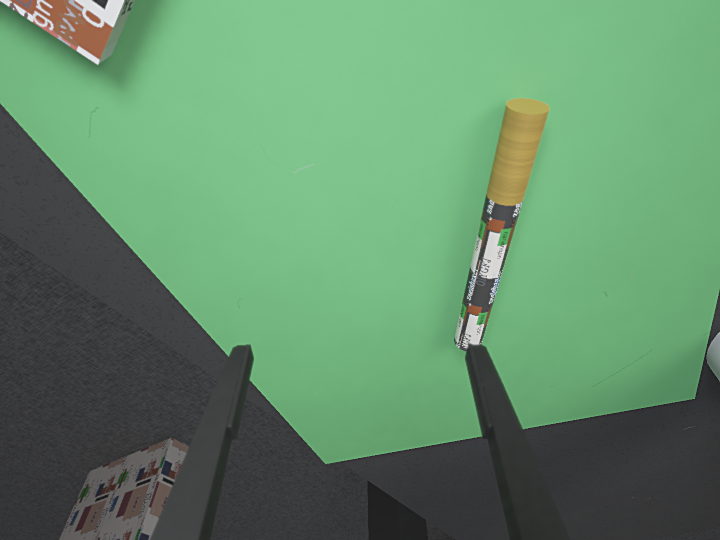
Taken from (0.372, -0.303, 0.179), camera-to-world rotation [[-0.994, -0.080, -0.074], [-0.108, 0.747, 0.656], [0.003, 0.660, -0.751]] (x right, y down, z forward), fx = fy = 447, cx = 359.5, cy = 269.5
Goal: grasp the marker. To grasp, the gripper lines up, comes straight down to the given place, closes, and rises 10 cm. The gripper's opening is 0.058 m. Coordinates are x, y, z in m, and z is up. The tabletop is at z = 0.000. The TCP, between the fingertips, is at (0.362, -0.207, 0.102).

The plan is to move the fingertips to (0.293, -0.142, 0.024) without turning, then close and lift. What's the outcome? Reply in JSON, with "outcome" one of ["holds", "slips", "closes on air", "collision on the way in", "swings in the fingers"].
{"outcome": "closes on air"}

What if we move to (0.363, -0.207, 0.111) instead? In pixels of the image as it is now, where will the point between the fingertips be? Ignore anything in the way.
(355, 378)

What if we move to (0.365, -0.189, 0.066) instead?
(345, 301)

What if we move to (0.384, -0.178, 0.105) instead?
(274, 414)

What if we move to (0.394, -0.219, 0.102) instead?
(233, 311)

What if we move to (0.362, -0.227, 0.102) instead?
(368, 297)

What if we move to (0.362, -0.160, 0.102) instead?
(344, 436)

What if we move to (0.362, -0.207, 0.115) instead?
(359, 391)

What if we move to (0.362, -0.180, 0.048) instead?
(352, 285)
